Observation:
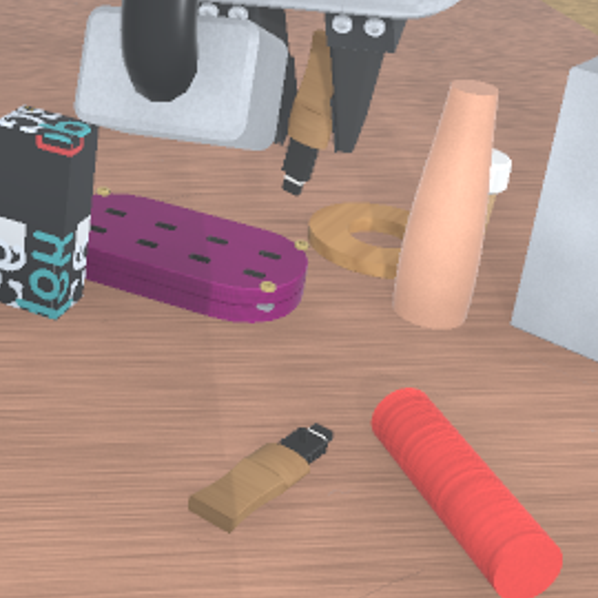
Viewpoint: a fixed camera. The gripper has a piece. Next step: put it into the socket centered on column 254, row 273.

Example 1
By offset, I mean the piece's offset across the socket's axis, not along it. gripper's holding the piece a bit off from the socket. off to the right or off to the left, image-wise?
to the right

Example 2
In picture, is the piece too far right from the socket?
Yes

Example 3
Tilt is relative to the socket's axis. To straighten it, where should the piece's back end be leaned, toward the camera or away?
It should be leaned away from the camera.

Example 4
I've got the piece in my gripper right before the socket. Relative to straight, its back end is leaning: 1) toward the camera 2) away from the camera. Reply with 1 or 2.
1

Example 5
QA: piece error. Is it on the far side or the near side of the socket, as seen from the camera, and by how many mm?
Far side, 8 mm

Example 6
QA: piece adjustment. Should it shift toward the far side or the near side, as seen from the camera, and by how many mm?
Near side, 8 mm

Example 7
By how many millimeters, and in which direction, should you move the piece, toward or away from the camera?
8 mm toward the camera

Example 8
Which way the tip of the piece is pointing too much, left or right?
It points too much to the left.
